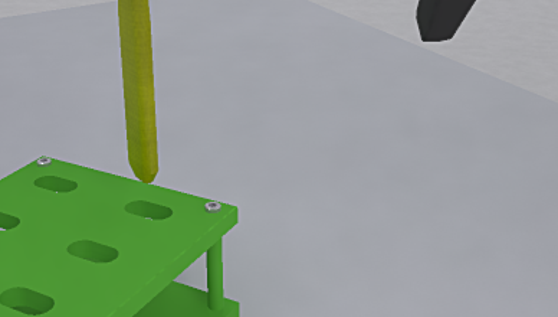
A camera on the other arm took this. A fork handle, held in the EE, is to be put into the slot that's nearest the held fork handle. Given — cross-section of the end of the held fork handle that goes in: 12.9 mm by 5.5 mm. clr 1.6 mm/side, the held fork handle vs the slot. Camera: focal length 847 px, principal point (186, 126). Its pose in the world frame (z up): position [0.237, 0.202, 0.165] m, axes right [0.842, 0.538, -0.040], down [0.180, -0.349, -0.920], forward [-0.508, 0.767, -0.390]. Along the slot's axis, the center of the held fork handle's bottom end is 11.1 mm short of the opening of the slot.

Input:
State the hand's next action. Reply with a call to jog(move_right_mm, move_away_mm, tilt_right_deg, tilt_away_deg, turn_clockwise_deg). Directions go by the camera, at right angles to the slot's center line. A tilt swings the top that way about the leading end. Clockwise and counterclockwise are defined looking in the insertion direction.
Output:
jog(0.6, 0.4, 0, 0, -27)

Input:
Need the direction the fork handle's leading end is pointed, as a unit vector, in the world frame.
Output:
[-0.01, 0.00, -1.00]

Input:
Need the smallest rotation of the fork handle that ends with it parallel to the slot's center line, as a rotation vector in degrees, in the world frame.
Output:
[0, 0, 0]
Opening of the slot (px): (148, 210)
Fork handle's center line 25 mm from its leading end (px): (139, 100)
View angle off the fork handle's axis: 63°
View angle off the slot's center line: 62°
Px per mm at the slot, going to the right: 3.3
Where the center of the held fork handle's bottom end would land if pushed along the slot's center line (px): (146, 210)
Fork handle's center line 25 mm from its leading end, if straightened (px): (139, 100)
